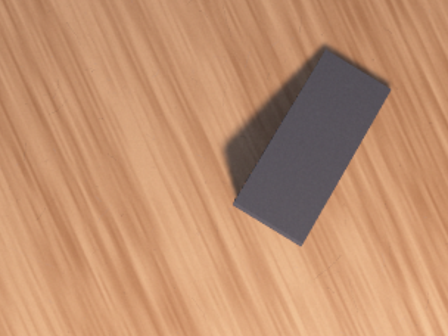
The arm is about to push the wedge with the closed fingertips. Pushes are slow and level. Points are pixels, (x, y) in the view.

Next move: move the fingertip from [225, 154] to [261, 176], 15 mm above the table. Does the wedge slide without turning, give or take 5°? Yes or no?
No

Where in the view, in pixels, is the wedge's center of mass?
[301, 164]

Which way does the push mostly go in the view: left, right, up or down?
right
